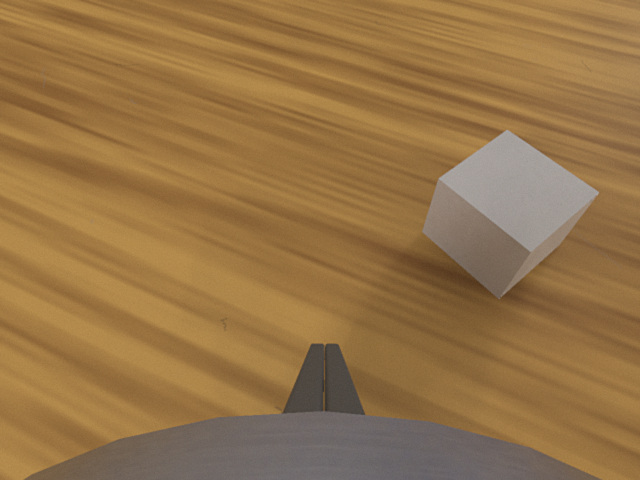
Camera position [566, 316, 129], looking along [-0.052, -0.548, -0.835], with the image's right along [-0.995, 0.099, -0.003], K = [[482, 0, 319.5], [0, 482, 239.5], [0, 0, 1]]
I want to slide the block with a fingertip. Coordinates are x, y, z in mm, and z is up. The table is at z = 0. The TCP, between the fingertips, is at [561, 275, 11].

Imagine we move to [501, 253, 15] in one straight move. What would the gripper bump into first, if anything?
The block

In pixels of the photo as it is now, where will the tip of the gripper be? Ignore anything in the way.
[530, 258]

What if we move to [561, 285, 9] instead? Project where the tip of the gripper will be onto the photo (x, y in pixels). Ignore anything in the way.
[329, 403]

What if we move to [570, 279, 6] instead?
[292, 385]

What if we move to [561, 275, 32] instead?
[325, 326]

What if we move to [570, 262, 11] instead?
[287, 318]

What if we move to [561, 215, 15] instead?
[304, 169]
